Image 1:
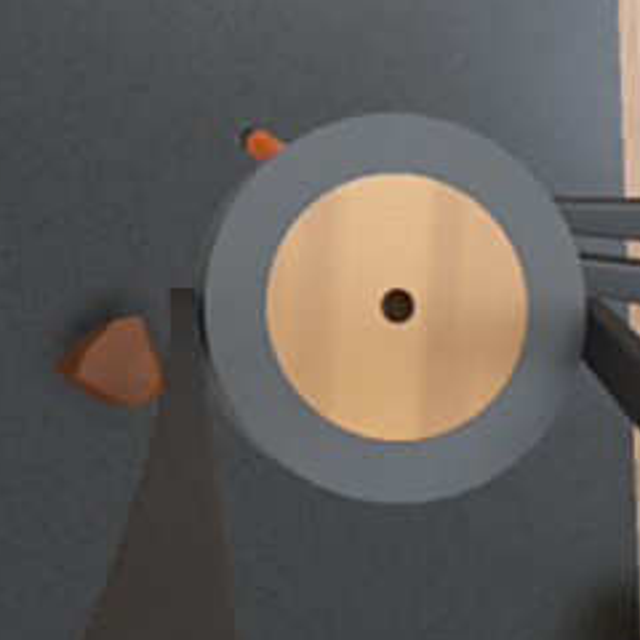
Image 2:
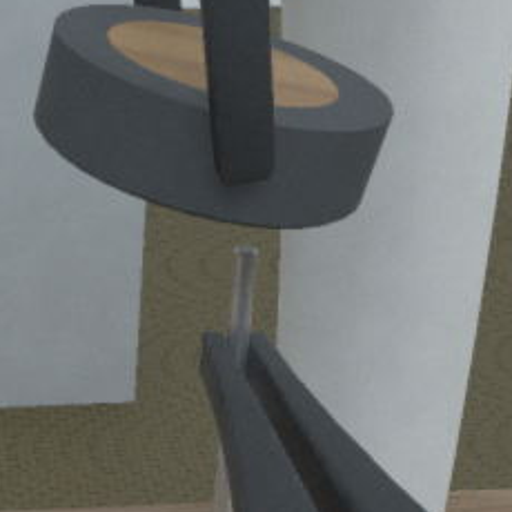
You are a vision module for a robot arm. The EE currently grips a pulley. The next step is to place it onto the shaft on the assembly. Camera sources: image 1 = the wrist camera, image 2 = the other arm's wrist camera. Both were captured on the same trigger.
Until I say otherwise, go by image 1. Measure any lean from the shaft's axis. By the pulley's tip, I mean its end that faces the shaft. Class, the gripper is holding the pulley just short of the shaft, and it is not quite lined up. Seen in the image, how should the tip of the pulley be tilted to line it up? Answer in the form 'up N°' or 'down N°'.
up 12°
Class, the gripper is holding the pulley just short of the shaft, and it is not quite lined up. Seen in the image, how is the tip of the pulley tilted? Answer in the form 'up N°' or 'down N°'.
down 12°
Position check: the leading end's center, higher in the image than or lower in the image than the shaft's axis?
lower
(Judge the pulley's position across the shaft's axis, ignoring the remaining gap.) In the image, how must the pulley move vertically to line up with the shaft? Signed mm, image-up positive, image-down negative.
+7 mm
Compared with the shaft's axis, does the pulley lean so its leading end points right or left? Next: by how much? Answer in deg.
left, 3°
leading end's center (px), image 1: (368, 306)
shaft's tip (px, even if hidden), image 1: (389, 238)
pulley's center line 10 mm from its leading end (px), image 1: (389, 306)
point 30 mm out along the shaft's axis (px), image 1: (443, 277)
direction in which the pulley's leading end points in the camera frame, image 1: [-0.08, 0.08, 0.99]
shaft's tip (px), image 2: (246, 249)
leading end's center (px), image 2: (194, 153)
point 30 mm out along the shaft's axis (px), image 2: (264, 42)
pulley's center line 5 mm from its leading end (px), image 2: (204, 121)
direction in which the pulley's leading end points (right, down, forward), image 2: [-0.21, 0.88, 0.43]
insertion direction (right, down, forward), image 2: [0.00, 0.91, 0.41]
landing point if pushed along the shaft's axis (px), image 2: (189, 236)
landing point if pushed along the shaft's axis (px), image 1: (350, 287)
